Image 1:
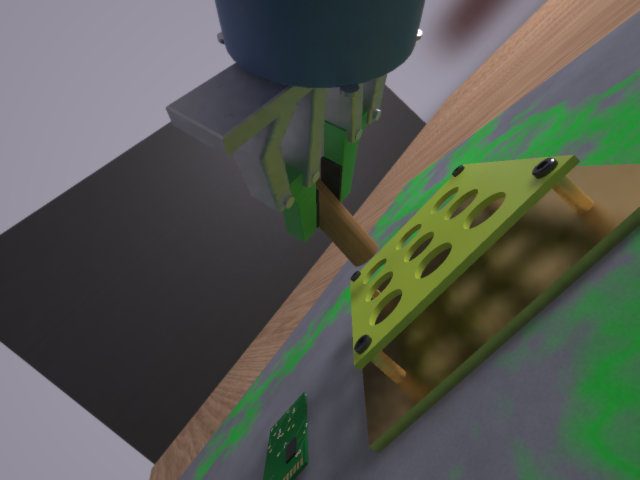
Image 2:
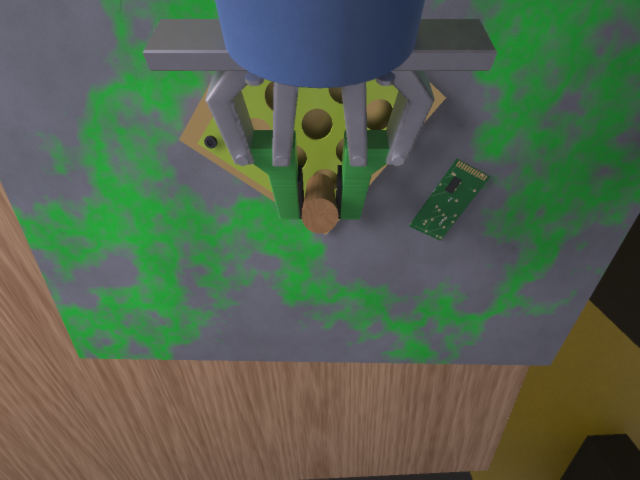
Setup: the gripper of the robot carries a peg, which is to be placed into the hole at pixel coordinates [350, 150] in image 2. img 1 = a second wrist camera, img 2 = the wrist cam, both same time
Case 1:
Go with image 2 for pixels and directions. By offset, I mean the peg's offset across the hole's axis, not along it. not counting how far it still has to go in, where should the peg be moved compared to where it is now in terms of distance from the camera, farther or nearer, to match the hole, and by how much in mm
nearer, 14.7 mm
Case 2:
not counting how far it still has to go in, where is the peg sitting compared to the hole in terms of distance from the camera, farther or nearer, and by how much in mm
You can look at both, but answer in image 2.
farther, 14.7 mm
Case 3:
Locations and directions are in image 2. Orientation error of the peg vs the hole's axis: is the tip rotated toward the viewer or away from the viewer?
Away
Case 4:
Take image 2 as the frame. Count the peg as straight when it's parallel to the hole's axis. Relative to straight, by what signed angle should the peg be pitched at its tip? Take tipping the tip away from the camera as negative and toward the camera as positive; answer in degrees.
+9°
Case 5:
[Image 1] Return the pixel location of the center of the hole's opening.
(379, 286)
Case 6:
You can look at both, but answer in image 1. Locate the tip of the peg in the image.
(366, 255)
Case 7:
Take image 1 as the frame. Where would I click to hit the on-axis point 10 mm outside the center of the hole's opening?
(362, 271)
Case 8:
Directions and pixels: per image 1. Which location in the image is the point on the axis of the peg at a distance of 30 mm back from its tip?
(326, 211)
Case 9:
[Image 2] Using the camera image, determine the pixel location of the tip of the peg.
(320, 187)
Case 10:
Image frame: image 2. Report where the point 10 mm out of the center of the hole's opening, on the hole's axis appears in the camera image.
(352, 156)
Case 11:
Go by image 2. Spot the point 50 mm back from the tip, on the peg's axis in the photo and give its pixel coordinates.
(320, 213)
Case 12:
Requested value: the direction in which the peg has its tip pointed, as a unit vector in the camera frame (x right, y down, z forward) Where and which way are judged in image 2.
[0.00, -0.37, 0.93]
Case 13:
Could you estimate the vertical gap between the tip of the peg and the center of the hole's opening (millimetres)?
8.1 mm
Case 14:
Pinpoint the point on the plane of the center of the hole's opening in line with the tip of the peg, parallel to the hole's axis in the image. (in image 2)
(319, 181)
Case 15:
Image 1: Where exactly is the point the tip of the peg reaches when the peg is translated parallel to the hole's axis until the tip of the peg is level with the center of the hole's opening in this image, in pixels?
(378, 266)
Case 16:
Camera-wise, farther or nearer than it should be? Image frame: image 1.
Farther
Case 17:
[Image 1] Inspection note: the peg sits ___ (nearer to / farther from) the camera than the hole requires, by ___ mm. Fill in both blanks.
Farther from, 24.7 mm
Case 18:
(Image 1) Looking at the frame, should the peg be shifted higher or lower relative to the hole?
Lower
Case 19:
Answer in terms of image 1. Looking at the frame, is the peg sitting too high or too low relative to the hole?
Too high
